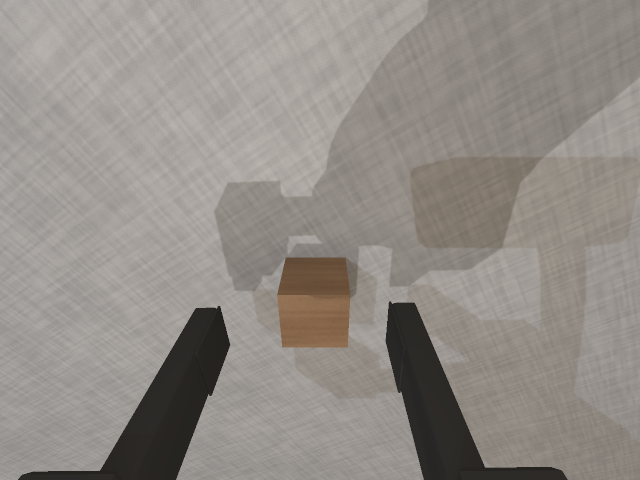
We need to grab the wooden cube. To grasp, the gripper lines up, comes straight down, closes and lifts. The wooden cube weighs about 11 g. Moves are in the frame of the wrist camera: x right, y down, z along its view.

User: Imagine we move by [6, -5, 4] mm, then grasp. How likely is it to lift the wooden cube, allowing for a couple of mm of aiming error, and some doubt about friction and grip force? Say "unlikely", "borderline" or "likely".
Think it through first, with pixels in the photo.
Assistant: Open fingertips: [244, 310] and [400, 306]
Their height above the table: 21 mm
Way in: clear.
The fingers overlap it by 6 mm from their tips.
Width at the pads: 26 mm
Once gripped, the pads press on it head-on.
Weight: about 11 g
Center of mass: [315, 300], 2 mm horizontally from the middle of where it's gripped
The pads can hold that.
Answer: likely
